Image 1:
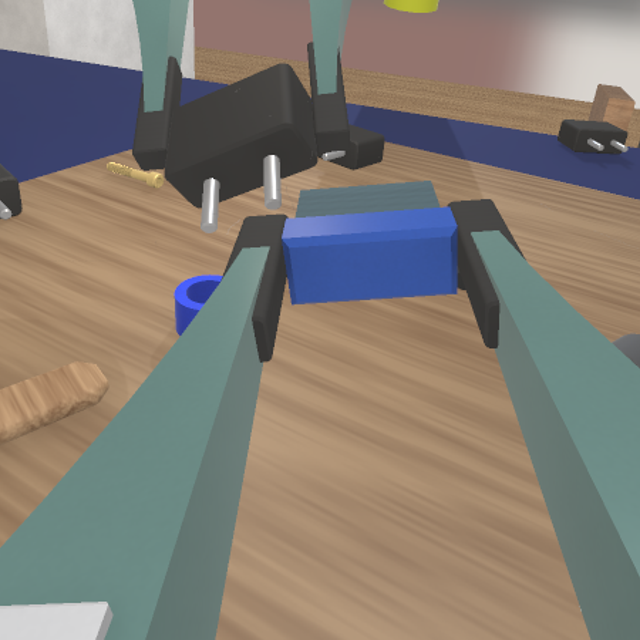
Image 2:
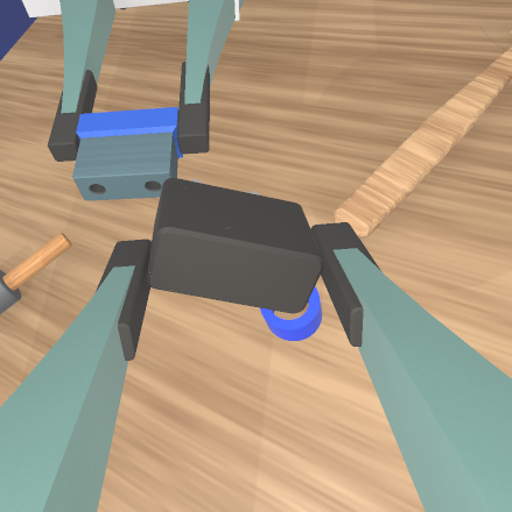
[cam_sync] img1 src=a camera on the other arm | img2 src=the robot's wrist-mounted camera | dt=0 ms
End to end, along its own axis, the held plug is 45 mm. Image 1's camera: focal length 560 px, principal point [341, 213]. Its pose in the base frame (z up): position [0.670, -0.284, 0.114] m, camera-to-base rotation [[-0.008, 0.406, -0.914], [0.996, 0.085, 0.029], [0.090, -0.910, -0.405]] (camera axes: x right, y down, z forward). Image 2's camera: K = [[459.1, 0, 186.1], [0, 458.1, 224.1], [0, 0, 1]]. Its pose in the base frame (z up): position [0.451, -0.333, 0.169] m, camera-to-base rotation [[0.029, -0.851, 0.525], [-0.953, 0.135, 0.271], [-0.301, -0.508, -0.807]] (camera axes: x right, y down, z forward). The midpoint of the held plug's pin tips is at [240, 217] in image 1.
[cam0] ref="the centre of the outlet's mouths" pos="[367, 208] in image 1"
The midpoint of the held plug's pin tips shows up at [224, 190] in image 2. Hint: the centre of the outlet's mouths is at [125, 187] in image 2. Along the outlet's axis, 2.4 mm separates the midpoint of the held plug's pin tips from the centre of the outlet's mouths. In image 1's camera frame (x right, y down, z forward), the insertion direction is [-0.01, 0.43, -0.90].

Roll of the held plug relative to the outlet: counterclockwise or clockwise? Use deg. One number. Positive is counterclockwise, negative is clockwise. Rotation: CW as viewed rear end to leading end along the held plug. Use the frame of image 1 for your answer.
-19.2
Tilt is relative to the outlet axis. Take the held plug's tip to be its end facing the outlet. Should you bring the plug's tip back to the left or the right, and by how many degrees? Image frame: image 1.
The left, 10.6°
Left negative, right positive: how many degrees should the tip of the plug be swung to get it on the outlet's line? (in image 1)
-10.6°
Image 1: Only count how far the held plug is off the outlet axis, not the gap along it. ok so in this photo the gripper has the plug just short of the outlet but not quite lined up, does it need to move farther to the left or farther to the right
farther to the right
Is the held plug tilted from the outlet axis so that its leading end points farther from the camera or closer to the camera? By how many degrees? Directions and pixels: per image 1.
Farther, 23.5°
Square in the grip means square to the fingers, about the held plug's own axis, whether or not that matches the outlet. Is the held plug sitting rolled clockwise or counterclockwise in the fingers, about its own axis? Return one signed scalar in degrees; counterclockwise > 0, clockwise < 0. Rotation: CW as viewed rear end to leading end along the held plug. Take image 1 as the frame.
-19.4
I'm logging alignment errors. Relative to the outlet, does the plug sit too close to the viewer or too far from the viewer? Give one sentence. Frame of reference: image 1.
It sits too far from the viewer.
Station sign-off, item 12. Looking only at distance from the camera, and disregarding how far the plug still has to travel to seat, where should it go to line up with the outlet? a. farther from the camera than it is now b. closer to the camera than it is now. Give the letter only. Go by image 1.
b
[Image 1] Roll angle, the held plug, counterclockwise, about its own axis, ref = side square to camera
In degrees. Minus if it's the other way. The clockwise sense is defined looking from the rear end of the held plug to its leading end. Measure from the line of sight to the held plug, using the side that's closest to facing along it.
-31.4
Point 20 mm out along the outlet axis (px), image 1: [364, 178]
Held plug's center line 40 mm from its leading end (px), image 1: [242, 115]
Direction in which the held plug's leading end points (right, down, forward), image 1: [0.10, 0.77, -0.63]
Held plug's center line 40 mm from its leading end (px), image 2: [233, 263]
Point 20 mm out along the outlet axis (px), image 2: [117, 239]
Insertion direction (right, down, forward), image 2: [0.04, -0.84, 0.55]
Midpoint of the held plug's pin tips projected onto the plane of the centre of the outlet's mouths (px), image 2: [224, 184]
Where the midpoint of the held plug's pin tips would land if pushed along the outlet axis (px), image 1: [238, 221]
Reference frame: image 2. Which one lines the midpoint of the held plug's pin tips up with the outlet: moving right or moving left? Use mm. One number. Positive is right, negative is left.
-32.3
